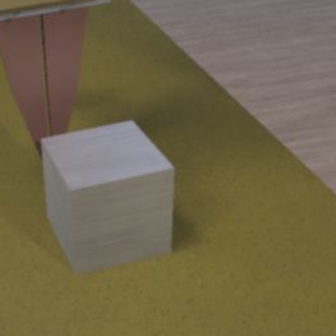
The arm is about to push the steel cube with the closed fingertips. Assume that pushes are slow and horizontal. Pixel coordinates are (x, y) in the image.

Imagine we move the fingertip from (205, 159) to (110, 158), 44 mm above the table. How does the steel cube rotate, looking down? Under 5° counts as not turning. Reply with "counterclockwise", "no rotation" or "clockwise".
counterclockwise
